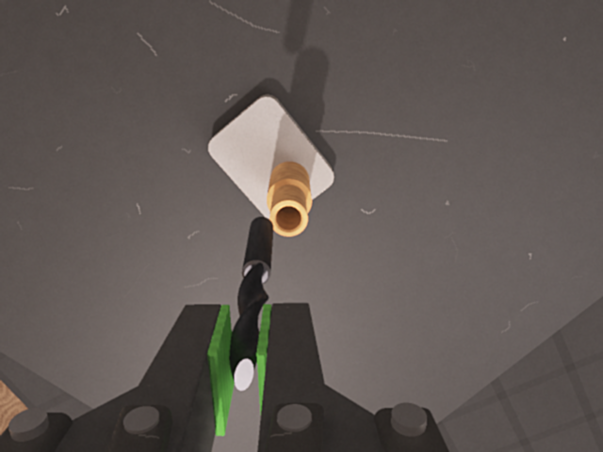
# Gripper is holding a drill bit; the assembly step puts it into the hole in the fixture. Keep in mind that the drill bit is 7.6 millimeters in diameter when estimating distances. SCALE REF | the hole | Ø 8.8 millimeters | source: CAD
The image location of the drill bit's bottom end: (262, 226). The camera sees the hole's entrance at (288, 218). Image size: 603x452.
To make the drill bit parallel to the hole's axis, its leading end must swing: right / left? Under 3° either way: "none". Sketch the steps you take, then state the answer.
Leading end at (262, 226)
50 mm back along its center line: (251, 314)
If it were straight, that would be at (248, 309)
The difference has a component of 3.5 px right
At about 4.47 px/mm, that's 3.5 / 4.47 = 0.8 mm
Its back end leans asin(0.8 / 50) = 1° that way, so its leading end points left
Answer: none
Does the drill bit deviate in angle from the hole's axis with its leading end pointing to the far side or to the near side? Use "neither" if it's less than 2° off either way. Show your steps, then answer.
Leading end at (262, 226)
50 mm back along its center line: (251, 314)
If it were straight, that would be at (248, 309)
The difference has a component of 4.4 px to the far side
At about 3.83 px/mm, that's 4.4 / 3.83 = 1.1 mm
Its back end leans asin(1.1 / 50) = 1° that way, so its leading end points to the near side
Answer: neither
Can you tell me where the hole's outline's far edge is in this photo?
(287, 230)
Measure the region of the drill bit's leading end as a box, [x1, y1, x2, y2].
[252, 217, 271, 235]
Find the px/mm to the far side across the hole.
2.8
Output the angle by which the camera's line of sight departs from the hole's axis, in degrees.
21°
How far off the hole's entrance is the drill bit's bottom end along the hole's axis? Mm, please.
7.7 mm
